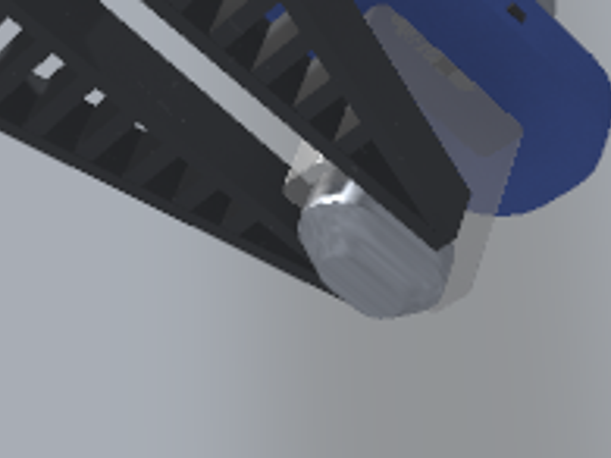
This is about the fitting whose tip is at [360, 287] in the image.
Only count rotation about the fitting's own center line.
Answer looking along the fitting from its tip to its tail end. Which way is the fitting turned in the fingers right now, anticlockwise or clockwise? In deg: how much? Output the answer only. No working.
0°
